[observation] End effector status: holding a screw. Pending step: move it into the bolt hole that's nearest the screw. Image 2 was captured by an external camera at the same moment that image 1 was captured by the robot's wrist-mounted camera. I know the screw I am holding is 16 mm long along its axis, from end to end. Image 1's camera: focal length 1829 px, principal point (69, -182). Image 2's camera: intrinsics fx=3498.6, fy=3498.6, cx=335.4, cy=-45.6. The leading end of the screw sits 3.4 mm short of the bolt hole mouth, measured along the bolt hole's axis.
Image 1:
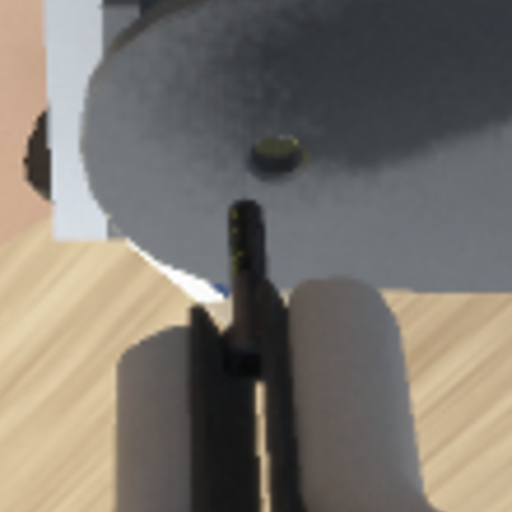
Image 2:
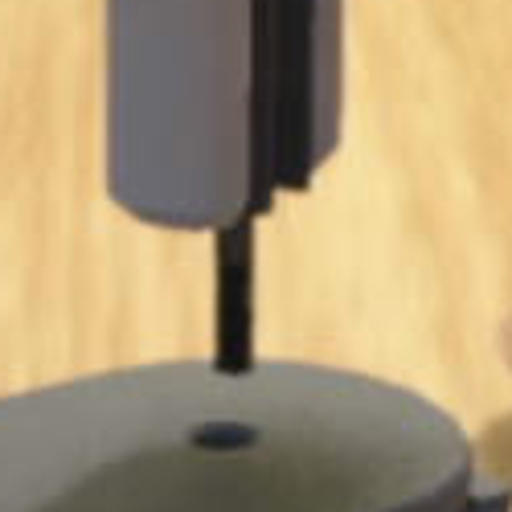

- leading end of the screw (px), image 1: (245, 211)
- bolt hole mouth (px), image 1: (277, 159)
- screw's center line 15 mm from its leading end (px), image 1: (253, 352)
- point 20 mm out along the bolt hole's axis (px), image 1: (292, 344)
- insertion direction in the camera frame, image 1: [0.04, -0.52, 0.85]
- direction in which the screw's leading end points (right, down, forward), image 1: [0.04, -0.52, 0.85]
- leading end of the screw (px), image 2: (234, 369)
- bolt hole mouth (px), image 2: (222, 435)
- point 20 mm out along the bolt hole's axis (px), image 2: (224, 154)
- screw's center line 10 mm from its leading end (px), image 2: (234, 230)
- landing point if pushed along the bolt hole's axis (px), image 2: (233, 416)
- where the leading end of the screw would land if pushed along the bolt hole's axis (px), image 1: (243, 182)

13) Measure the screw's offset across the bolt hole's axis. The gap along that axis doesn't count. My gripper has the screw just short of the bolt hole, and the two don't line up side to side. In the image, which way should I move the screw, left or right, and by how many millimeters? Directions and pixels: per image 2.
Left, 0.7 mm

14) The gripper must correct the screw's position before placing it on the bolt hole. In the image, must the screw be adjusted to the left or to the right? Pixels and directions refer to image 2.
To the left

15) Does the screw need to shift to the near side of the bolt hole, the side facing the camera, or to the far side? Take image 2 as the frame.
near

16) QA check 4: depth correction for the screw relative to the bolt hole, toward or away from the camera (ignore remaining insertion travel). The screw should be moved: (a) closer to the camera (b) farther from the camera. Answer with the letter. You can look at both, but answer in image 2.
a

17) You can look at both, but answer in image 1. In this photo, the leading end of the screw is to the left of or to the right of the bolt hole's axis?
left

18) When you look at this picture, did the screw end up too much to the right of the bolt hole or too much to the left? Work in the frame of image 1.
left
